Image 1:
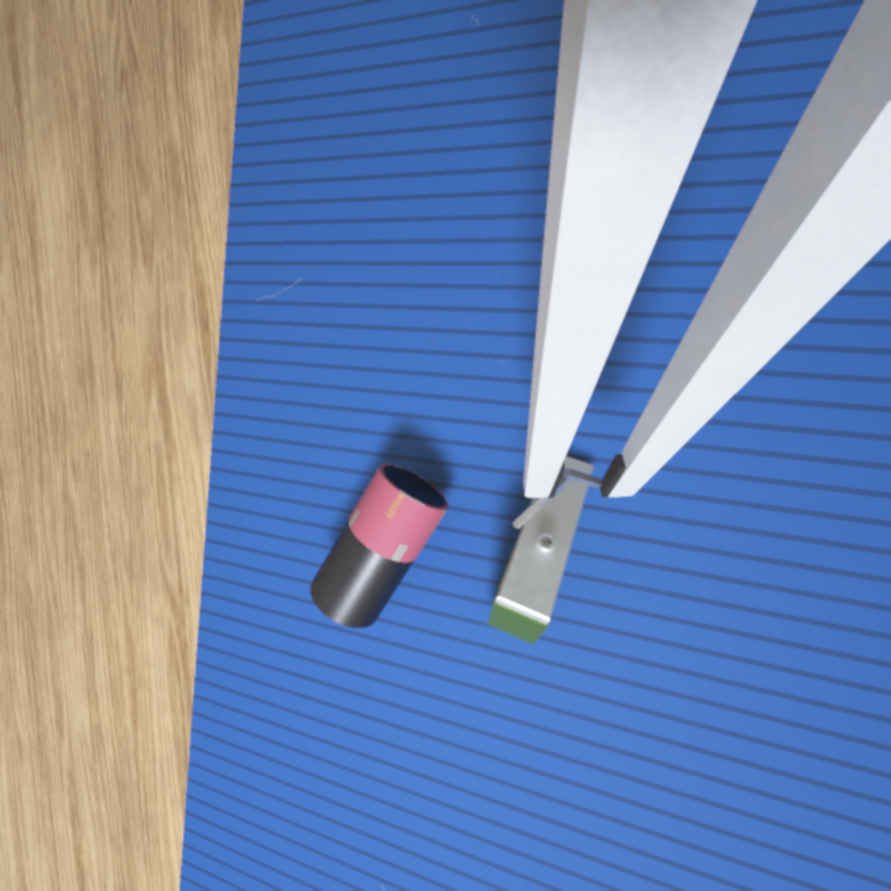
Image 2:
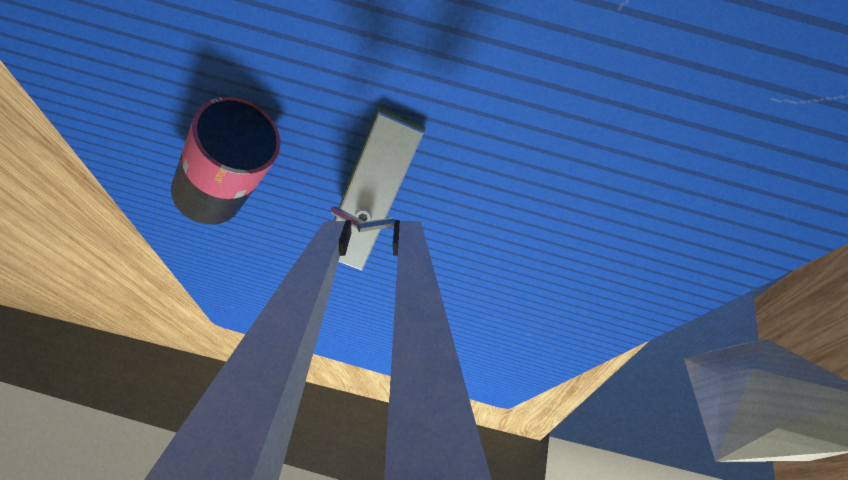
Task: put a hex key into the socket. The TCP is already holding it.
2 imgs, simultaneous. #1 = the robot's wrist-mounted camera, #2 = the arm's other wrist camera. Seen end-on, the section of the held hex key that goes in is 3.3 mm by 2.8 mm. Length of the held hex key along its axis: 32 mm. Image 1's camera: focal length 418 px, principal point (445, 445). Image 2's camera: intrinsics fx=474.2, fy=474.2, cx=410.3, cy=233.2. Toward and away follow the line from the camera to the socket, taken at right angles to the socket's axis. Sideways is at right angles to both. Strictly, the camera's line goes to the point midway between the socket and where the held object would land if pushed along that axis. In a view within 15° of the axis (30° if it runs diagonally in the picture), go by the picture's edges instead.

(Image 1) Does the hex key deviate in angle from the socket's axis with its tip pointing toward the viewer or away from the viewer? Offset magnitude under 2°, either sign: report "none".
Toward
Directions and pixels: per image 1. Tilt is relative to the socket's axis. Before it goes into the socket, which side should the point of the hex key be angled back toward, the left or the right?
It should be angled back toward the right.
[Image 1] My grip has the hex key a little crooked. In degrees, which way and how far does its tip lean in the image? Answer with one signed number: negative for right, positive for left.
21°
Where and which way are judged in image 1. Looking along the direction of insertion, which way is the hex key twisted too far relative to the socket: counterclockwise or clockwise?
counterclockwise
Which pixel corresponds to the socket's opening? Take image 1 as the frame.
(546, 541)
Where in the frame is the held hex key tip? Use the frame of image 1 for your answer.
(516, 524)
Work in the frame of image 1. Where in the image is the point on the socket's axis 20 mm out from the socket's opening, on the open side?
(557, 517)
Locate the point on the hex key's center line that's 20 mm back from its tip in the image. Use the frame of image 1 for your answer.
(550, 492)
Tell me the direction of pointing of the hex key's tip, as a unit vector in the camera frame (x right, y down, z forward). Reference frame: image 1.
[-0.43, 0.62, 0.65]
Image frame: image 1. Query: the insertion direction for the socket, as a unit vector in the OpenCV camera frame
[0.03, 0.56, 0.83]
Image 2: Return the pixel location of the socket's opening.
(362, 217)
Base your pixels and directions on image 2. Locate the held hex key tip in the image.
(333, 210)
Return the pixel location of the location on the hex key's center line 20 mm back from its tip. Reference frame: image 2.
(352, 220)
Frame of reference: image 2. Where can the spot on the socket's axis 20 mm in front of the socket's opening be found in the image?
(357, 239)
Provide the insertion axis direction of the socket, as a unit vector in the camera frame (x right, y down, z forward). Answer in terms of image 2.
[0.00, -0.41, 0.91]
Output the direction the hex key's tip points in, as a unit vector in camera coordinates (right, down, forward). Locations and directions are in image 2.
[-0.46, -0.22, 0.86]
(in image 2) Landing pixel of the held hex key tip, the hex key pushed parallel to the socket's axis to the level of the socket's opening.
(335, 206)
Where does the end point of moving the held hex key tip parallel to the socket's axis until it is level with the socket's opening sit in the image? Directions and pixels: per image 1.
(515, 528)
